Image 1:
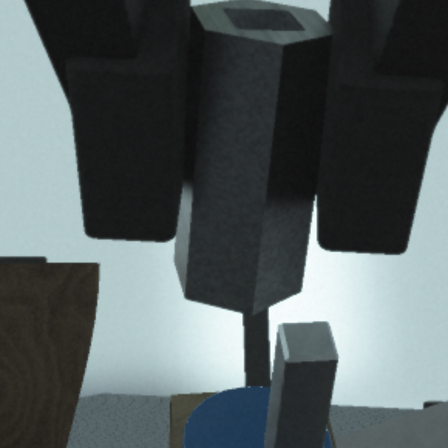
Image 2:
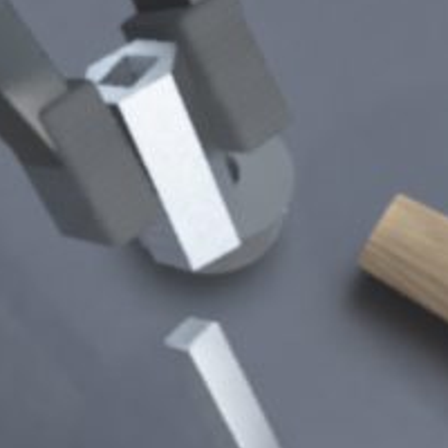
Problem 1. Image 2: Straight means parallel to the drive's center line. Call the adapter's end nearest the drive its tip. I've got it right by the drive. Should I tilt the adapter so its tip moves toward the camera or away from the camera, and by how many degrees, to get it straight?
Tip toward the camera, 9°
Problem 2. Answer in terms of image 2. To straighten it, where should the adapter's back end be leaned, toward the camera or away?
It should be leaned away from the camera.
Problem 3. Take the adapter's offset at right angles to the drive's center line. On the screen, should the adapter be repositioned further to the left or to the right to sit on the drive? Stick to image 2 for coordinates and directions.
It should be repositioned further to the left.
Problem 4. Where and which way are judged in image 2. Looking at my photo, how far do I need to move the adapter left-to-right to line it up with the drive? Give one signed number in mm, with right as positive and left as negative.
-7.5 mm
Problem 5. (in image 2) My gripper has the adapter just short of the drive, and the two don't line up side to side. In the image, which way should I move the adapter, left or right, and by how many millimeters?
Left, 7.5 mm
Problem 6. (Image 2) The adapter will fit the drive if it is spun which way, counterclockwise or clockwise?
clockwise
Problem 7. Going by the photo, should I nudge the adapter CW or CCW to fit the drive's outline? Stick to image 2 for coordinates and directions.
Nudge it 5° CW.
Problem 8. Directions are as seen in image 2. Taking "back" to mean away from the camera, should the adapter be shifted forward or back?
forward
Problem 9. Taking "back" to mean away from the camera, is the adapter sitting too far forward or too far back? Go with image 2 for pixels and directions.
too far back
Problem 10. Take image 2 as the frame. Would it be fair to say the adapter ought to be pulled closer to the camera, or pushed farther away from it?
pulled
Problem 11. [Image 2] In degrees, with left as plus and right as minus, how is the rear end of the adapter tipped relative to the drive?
-2°
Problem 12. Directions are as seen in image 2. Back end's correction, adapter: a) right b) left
b
